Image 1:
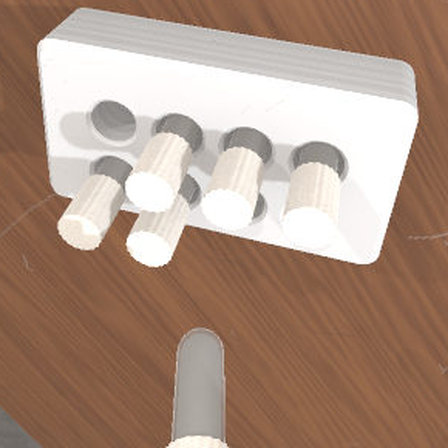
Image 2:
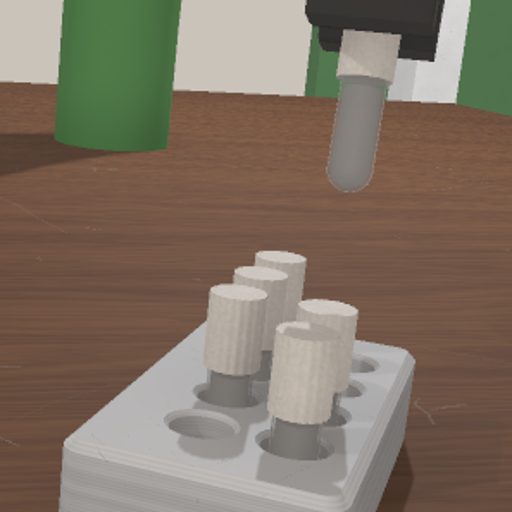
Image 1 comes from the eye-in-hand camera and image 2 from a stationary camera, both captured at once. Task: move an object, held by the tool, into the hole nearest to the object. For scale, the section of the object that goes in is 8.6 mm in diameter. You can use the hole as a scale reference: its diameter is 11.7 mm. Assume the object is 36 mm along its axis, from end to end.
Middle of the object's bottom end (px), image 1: [201, 333]
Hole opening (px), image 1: [240, 204]
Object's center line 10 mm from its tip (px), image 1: [199, 383]
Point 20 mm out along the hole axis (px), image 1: [221, 265]
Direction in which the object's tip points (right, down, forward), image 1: [0.00, -0.51, 0.86]
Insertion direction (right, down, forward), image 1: [0.24, -0.48, 0.84]
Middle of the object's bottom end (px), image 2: [346, 192]
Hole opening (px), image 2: [332, 385]
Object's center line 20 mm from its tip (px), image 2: [363, 88]
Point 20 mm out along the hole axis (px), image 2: [344, 288]
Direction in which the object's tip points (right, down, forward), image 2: [-0.16, 0.99, 0.02]
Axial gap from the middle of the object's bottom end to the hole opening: 38.9 mm
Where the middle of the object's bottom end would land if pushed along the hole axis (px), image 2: [321, 382]
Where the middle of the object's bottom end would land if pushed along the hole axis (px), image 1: [242, 198]
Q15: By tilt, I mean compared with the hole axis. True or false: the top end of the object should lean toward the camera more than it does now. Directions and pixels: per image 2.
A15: True
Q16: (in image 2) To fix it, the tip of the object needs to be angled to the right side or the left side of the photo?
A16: It needs to be angled to the right side.
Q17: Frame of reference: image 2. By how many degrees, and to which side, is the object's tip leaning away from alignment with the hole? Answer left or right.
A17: 2 degrees, left
